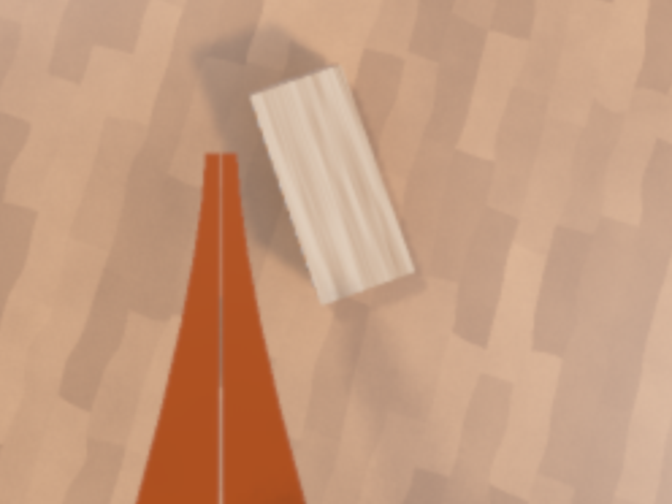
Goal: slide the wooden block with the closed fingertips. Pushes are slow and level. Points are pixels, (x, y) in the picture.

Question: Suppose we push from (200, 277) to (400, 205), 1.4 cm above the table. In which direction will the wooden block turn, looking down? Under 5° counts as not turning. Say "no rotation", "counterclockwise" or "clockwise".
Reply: counterclockwise

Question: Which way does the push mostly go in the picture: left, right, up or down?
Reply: right
